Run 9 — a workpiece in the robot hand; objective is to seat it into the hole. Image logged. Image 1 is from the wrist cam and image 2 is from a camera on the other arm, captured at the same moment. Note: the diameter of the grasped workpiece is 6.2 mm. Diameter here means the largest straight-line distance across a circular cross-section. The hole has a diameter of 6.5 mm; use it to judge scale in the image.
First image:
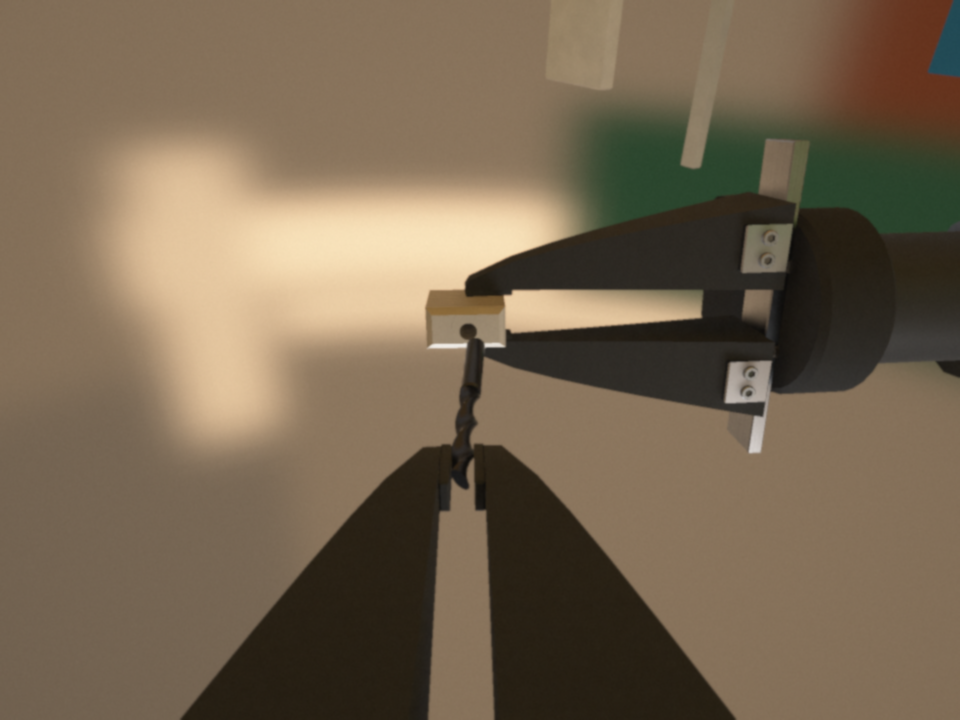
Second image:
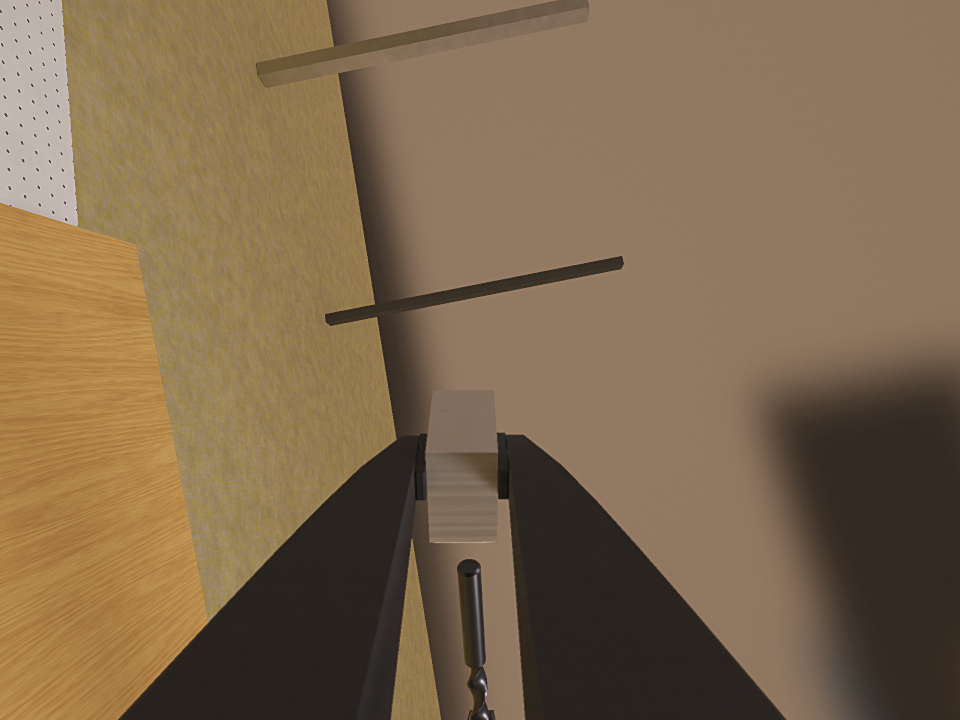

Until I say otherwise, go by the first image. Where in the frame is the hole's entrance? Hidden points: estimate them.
[468, 331]

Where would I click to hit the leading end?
[475, 345]

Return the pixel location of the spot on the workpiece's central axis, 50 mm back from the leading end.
[467, 415]

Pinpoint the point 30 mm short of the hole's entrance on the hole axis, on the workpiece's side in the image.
[467, 361]

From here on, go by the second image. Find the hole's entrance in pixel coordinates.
[467, 512]

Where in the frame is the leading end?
[468, 565]

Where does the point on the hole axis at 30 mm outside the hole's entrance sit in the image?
[469, 601]

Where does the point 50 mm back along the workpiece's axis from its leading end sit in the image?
[477, 691]

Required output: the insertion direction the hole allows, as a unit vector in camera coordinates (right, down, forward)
[0.00, -0.91, -0.42]

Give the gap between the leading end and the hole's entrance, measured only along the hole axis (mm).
15 mm

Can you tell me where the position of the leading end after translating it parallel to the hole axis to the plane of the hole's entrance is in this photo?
[468, 519]

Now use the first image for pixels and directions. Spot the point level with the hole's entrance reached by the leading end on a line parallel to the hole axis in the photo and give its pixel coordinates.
[475, 331]

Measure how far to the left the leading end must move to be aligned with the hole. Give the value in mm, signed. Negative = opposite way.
3

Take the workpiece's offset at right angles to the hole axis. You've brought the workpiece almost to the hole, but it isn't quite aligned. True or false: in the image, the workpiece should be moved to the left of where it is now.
True

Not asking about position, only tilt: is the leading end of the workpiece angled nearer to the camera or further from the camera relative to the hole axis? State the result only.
Nearer

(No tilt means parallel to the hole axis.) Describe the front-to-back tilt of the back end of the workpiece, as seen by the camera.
Leaning away from the camera

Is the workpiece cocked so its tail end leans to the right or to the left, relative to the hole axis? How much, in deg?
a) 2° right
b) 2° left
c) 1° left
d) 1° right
b

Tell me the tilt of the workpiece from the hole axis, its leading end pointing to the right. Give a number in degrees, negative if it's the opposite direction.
2

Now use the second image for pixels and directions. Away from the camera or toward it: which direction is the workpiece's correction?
Away from the camera.

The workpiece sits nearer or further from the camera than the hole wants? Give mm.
Nearer, 3 mm.
